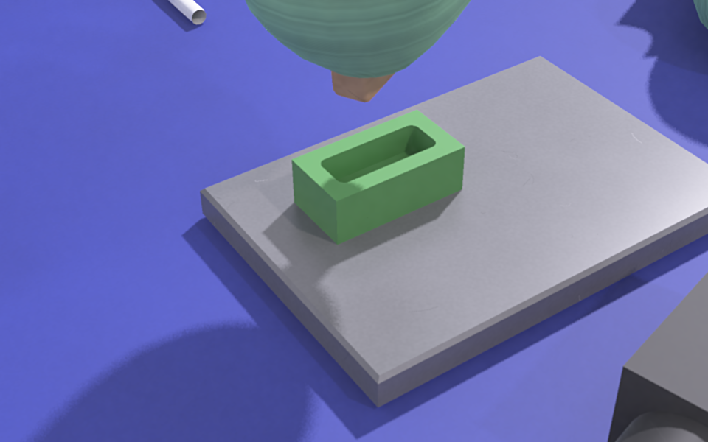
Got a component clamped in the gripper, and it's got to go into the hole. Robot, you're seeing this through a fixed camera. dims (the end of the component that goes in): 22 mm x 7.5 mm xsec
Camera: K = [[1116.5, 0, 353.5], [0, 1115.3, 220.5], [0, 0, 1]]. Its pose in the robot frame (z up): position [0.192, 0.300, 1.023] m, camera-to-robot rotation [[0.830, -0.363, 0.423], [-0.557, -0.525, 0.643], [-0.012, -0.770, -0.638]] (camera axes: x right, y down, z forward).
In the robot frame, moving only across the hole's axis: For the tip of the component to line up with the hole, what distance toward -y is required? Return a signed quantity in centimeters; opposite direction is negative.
0.0
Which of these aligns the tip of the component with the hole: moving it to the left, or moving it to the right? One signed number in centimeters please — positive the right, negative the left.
0.0
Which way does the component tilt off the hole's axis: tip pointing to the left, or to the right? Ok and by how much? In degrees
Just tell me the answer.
3° right
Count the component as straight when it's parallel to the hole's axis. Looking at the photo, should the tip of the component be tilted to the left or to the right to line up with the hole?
To the left.
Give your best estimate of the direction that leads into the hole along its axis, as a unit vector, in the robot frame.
[0.00, 0.00, -1.00]
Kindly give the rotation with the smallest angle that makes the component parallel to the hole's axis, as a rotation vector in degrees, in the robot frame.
[0, 4, 0]
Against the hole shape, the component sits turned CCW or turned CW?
CCW
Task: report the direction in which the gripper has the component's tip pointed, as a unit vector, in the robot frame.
[0.08, 0.00, -1.00]
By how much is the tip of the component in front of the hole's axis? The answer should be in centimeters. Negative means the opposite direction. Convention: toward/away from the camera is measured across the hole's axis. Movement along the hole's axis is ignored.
0.0
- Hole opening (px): (378, 153)
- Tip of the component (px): (378, 68)
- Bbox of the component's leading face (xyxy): [333, 35, 421, 103]
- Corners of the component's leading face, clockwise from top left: (389, 35), (421, 44), (367, 103), (333, 94)
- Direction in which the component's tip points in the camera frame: [0.07, 0.74, 0.67]
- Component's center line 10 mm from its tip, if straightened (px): (378, 21)
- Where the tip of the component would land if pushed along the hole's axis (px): (378, 153)
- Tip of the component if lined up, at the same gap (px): (379, 68)
